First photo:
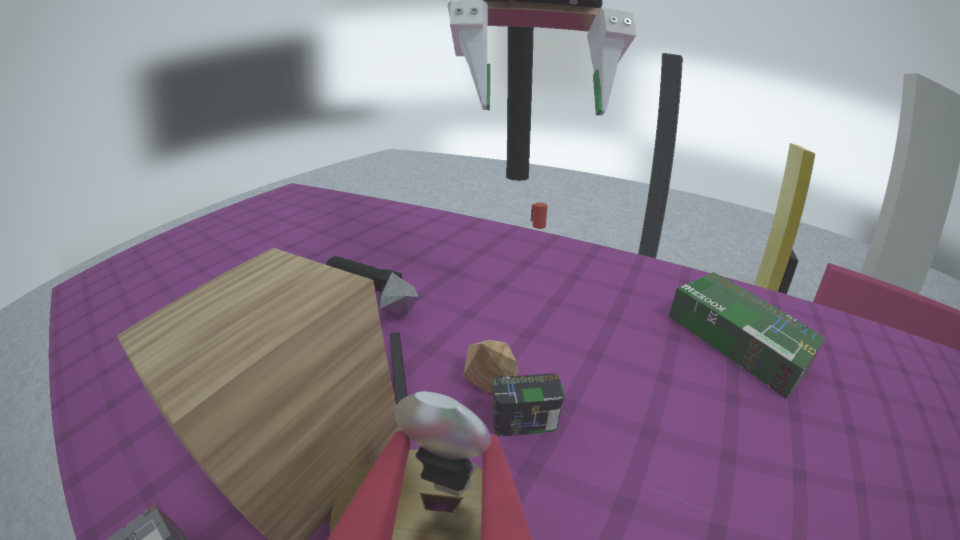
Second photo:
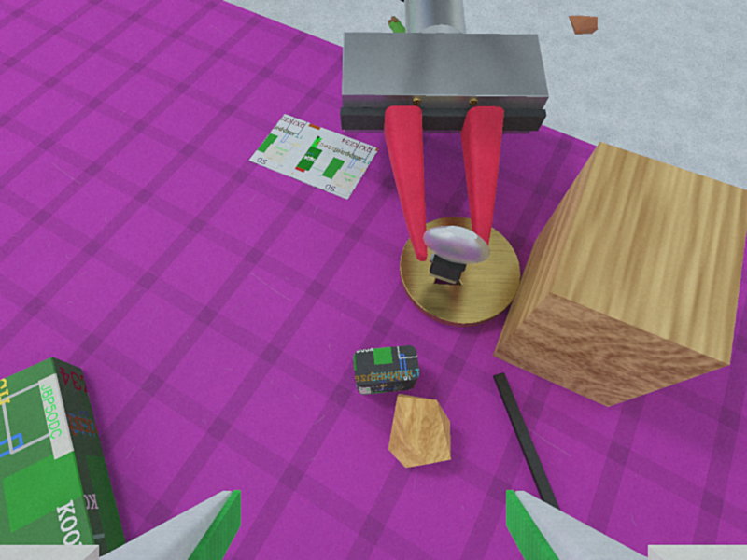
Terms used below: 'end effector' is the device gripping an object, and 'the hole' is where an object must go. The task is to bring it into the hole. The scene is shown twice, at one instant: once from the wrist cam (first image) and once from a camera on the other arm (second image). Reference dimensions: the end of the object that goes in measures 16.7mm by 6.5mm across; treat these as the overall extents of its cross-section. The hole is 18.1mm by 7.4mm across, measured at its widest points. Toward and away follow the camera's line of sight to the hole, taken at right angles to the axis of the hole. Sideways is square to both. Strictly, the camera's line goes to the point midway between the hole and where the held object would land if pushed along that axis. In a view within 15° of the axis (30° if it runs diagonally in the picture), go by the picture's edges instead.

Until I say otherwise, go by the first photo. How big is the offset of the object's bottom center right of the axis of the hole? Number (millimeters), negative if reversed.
5.2
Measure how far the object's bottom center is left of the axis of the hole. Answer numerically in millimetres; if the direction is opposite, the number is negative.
-5.2
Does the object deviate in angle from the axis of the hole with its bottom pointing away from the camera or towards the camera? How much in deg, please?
3° towards
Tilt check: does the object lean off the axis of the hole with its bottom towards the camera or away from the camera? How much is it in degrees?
3° towards
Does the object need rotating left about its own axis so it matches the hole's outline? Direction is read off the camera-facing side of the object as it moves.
no
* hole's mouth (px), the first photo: [440, 503]
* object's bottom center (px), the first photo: [449, 487]
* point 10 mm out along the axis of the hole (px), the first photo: [438, 492]
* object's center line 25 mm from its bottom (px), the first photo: [444, 453]
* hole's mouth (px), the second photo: [447, 278]
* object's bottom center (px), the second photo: [443, 275]
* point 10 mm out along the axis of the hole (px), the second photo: [450, 271]
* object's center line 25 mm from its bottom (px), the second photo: [450, 257]
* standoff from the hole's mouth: 10.4 mm
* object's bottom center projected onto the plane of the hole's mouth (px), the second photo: [440, 282]
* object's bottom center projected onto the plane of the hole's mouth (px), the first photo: [451, 498]
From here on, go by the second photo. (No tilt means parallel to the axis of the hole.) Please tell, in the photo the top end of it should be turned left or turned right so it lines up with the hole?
left
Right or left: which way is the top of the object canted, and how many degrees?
Right, 2 degrees
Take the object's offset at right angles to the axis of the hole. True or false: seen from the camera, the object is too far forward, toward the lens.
True
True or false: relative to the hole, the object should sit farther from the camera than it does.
True
